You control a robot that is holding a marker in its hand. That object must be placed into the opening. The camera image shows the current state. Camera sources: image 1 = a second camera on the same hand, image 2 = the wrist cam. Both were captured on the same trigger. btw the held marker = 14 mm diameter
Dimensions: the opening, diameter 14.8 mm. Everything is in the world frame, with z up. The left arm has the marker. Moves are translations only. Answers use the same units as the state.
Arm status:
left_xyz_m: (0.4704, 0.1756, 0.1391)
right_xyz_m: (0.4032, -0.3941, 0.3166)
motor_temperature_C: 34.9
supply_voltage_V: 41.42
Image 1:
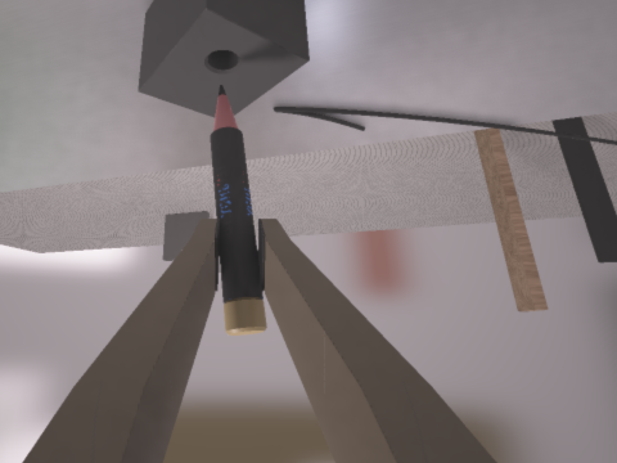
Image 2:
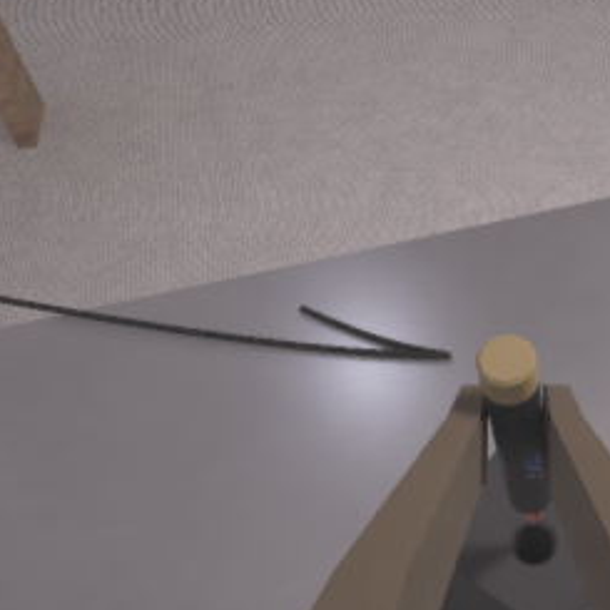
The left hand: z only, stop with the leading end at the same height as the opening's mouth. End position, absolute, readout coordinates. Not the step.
(0.4704, 0.1756, 0.1266)
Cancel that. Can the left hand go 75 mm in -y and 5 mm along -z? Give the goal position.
(0.4704, 0.1006, 0.1341)
